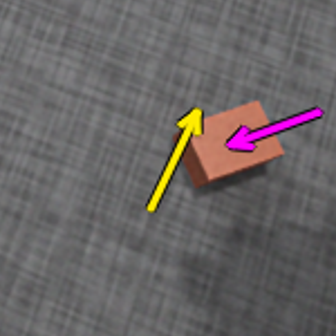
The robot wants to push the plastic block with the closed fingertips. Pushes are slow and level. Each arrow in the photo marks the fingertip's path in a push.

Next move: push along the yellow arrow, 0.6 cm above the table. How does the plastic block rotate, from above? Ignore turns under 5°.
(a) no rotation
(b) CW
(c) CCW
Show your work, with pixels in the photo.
The push goes from [151, 208] to [196, 112].
In the photo, it goes mostly up.
The center of mass is at [226, 144]. Projected to the push's height, it's at [223, 147].
The push's line passes left of the center of mass.
Pushing up, left of the center of mass, turns it clockwise.
Answer: b
